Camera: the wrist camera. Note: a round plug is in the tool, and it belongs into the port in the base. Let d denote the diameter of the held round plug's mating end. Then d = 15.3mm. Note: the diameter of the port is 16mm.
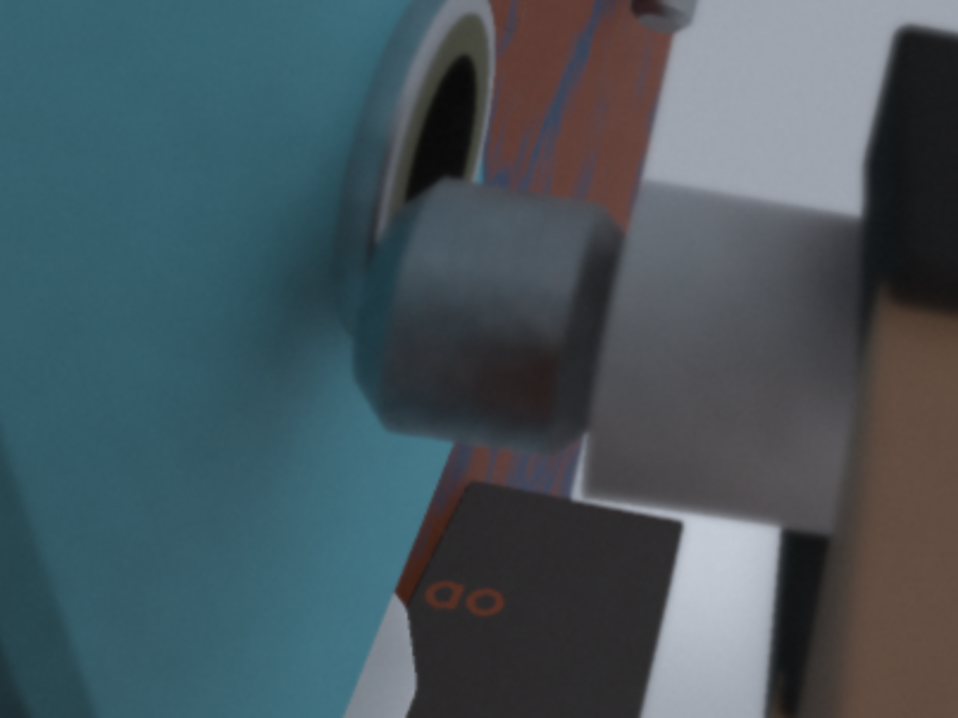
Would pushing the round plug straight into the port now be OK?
Not yet. Swing the round plug's rear end 2 degrees toward the bottom of the picture, pivoting on its tip. Shift the round plug 9 mm toward the top of the picture and 14 mm away from the viewer. Then slide it straight in.
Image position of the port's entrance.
(440, 163)
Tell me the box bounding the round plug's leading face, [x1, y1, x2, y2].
[352, 209, 411, 386]
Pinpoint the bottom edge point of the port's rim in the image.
(412, 274)
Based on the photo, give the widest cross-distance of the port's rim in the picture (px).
227
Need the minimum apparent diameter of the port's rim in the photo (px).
55
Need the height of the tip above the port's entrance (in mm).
2
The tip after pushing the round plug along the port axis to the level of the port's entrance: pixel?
(351, 290)
